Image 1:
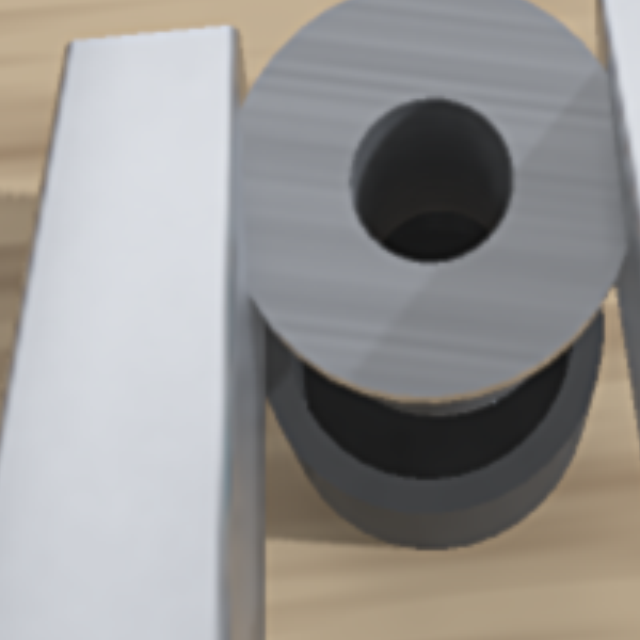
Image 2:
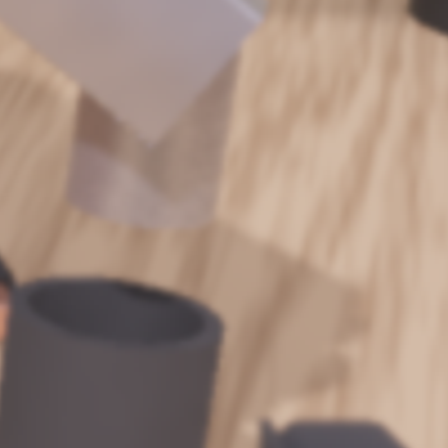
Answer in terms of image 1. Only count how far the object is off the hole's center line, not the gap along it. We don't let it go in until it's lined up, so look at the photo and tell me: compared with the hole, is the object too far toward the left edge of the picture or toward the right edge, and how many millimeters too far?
Toward the right edge, 0.7 mm
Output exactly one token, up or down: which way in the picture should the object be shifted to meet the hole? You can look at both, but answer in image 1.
down
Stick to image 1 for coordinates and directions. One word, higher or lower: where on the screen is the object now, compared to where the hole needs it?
higher
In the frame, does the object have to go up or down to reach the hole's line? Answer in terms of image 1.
It has to go down in the frame.
